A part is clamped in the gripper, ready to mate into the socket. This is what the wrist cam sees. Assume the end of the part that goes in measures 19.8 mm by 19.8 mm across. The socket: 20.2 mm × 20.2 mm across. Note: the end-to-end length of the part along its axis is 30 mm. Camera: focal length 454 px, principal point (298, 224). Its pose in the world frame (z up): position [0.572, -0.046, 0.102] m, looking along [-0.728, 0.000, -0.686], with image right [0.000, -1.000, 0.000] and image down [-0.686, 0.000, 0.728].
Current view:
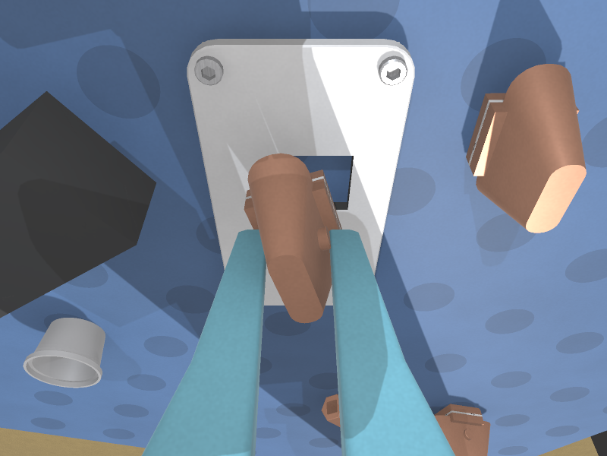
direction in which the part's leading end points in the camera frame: [0.00, -0.61, 0.79]
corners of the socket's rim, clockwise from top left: (277, 155), (353, 155), (347, 209), (279, 209)
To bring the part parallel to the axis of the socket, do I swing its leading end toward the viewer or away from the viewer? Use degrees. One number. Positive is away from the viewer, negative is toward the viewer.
-9
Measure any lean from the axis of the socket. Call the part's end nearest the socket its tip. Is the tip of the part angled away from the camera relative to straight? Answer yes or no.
yes
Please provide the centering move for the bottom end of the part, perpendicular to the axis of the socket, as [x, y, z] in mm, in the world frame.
[-1.8, -5.1, 0.0]
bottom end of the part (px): (296, 209)
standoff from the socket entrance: 11.7 mm
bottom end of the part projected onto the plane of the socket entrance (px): (296, 179)
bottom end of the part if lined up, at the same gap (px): (315, 213)
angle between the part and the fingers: 8°
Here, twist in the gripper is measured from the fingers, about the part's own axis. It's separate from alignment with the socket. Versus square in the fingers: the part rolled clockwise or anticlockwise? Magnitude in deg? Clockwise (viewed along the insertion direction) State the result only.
18° anticlockwise
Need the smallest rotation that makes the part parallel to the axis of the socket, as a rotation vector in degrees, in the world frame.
[0, -9, 0]
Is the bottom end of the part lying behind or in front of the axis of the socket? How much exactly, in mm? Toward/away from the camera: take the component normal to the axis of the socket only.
1.9 mm in front
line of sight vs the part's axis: 36°
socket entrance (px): (314, 184)
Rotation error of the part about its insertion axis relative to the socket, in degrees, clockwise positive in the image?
-17
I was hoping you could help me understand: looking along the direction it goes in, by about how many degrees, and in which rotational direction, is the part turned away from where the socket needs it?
17° counterclockwise
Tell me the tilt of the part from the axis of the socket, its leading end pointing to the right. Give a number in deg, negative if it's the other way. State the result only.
0
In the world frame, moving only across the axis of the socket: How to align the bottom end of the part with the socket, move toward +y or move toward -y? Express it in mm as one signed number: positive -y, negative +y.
+5.1
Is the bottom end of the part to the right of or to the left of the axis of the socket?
left
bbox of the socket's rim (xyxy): [277, 155, 353, 209]
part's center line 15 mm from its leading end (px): (296, 246)
